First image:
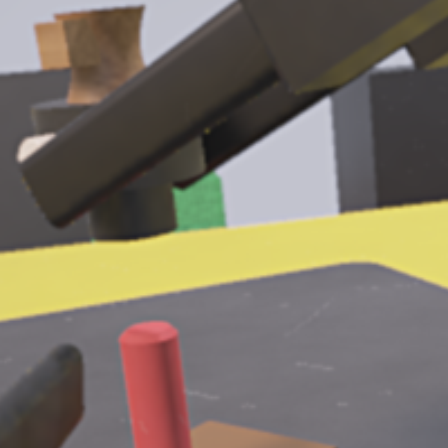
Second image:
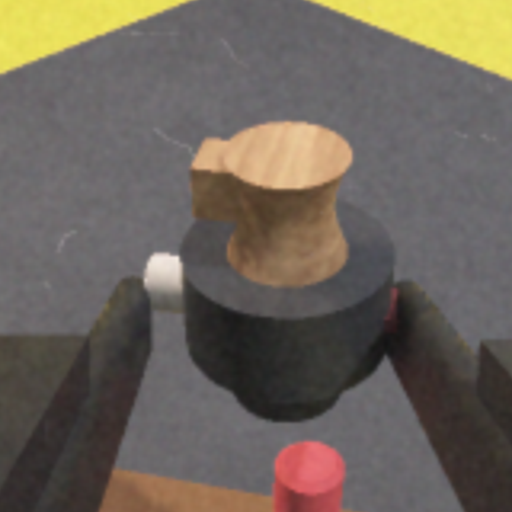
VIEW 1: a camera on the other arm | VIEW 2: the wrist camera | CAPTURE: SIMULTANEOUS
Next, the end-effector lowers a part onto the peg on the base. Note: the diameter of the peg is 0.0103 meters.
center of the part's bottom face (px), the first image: (135, 233)
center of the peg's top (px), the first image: (147, 328)
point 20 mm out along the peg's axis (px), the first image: (132, 218)
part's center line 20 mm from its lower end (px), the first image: (116, 113)
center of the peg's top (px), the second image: (310, 461)
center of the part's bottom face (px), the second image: (287, 385)
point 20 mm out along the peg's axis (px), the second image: (317, 360)
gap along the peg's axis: 18.2 mm
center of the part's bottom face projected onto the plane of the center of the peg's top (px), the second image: (282, 476)
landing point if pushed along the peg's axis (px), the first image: (149, 335)
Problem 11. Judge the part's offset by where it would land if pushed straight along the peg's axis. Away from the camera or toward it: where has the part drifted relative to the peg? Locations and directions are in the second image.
Toward it
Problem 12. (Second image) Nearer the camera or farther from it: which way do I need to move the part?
Farther from it.
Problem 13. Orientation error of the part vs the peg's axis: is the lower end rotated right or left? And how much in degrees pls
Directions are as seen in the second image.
2 deg right
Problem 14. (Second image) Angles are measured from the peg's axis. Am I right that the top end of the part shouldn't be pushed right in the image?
No
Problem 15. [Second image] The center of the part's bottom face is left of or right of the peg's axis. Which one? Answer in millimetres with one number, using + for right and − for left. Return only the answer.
-3.9
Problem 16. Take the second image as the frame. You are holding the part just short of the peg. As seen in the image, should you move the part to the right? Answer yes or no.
Yes
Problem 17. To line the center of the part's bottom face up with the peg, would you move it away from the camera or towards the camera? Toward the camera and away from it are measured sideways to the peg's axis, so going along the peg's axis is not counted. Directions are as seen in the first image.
away
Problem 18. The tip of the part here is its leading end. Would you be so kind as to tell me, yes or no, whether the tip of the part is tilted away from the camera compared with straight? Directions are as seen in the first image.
Yes
